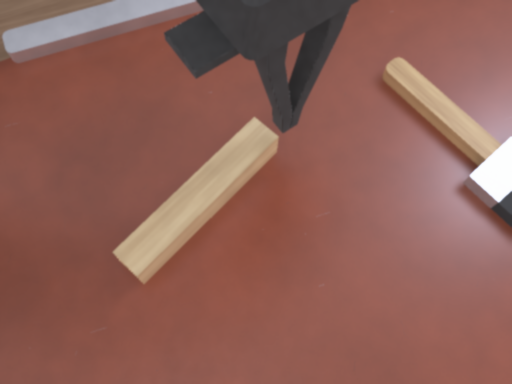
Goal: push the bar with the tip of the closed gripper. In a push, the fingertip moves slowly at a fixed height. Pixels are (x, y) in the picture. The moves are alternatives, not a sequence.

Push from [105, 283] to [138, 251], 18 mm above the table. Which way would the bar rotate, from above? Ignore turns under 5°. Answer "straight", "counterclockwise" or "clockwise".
straight

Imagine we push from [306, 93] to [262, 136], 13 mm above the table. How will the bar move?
It slides along with almost no turn.

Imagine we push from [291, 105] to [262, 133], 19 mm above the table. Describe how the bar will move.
It slides along with almost no turn.

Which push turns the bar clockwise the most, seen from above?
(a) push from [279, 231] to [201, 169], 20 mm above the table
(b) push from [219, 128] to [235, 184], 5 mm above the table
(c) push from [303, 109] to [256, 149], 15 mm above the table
(b)

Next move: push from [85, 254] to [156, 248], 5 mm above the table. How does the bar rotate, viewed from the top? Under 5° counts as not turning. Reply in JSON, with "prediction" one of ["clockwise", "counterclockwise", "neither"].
{"prediction": "counterclockwise"}

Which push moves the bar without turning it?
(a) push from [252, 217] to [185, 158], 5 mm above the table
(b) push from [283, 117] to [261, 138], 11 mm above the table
(b)

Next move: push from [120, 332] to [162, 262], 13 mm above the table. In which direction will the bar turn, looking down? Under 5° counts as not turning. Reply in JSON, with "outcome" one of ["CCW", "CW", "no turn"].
{"outcome": "no turn"}

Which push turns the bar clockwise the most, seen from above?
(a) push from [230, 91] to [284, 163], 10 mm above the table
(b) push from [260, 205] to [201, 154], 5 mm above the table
(a)
